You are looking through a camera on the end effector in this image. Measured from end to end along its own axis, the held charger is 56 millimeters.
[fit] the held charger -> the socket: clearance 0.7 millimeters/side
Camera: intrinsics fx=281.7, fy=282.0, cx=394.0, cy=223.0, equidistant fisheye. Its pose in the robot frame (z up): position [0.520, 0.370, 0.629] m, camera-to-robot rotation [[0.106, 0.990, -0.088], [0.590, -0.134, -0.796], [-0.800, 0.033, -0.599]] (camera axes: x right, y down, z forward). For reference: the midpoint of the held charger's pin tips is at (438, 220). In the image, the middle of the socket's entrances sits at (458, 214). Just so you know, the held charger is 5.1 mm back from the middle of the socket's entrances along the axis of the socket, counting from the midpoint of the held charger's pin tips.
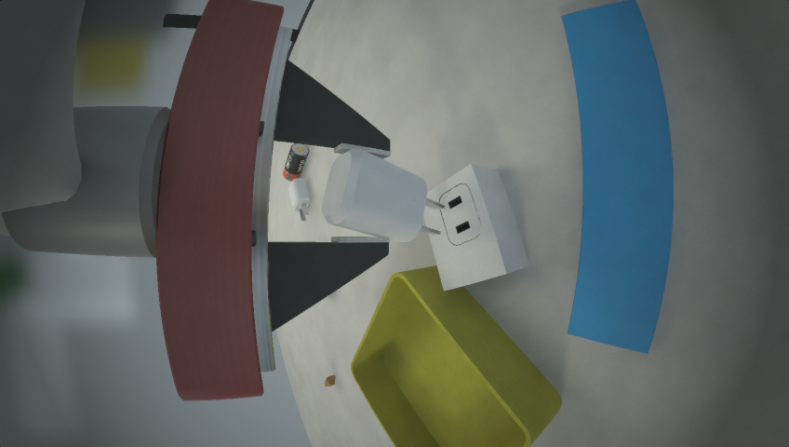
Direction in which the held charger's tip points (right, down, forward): [0.76, 0.23, 0.61]
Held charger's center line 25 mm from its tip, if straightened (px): (397, 221)
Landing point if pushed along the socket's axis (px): (445, 220)
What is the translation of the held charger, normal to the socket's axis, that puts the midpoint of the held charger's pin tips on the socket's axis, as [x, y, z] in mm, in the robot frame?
[-1.2, 9.1, 0.0]
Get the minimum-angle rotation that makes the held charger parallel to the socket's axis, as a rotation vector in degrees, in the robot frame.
[4, 15, 0]
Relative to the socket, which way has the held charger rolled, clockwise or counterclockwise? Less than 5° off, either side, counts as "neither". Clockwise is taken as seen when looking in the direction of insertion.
Clockwise
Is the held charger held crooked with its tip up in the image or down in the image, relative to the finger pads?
Down
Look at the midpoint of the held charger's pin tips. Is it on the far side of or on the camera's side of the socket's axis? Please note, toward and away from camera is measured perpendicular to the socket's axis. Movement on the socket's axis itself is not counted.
Far side
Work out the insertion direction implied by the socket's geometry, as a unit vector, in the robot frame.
[0.00, 0.00, -1.00]
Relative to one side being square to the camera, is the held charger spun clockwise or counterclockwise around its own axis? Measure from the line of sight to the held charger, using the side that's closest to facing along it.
Counterclockwise
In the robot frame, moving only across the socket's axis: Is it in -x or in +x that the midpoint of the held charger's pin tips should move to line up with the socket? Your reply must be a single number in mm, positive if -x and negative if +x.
1.2
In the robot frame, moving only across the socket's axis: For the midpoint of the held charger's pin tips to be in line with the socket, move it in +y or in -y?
+y
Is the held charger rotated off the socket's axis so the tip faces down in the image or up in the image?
Down
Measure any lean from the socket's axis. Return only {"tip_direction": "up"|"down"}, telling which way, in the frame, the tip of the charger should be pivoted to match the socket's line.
{"tip_direction": "up"}
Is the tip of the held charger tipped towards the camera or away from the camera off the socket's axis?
Away
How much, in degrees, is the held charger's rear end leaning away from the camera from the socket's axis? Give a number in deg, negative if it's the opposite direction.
-2
